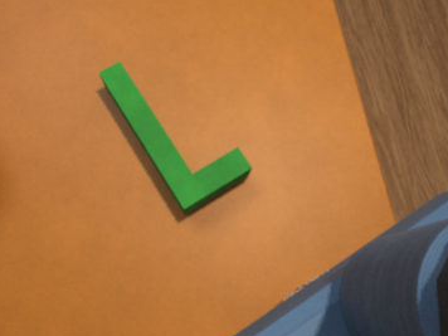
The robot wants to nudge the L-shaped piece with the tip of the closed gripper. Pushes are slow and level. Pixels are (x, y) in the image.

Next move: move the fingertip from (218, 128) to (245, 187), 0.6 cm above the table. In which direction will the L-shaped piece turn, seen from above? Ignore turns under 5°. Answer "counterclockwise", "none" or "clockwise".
clockwise
